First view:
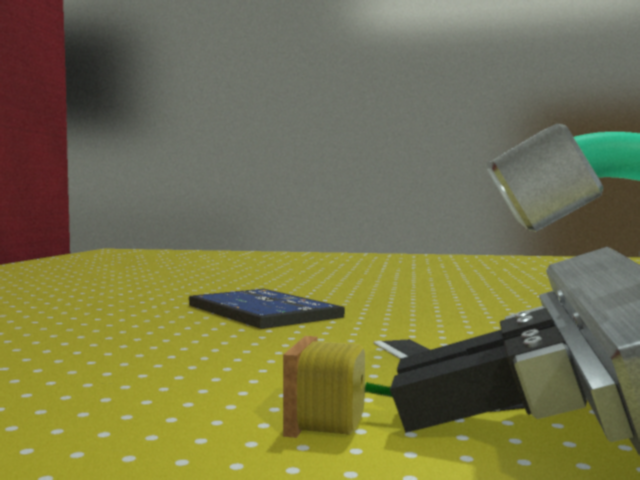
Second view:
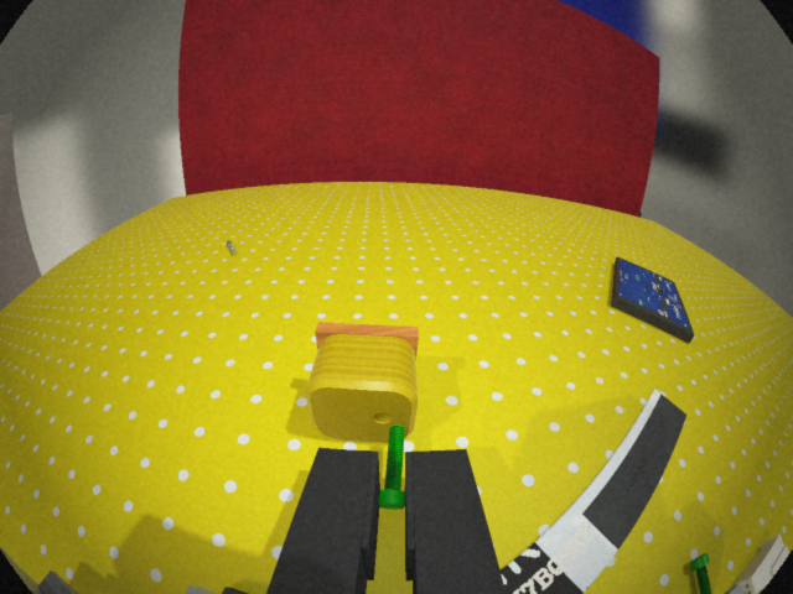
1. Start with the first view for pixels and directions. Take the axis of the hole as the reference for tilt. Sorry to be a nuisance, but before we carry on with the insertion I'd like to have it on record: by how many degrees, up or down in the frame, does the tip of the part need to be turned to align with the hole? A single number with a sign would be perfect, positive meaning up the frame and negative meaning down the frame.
-6°
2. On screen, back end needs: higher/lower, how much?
Higher, 6°
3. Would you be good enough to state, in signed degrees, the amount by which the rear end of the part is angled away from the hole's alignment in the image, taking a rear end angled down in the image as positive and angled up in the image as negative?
+6°
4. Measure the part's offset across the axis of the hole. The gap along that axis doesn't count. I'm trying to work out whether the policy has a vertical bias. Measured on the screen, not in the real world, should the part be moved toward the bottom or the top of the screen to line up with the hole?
Top
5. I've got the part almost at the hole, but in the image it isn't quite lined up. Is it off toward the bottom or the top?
bottom
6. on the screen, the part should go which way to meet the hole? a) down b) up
b
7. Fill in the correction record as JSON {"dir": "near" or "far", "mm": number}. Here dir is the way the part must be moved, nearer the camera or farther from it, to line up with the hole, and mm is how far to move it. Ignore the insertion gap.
{"dir": "near", "mm": 5}
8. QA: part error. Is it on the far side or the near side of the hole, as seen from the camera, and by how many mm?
Far side, 5 mm
